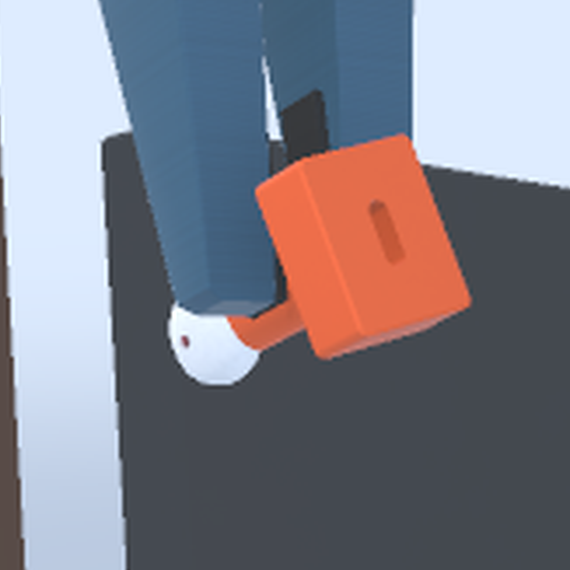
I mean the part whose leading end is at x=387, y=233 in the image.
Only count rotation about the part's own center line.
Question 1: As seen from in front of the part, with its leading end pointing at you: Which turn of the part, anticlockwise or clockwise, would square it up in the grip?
clockwise
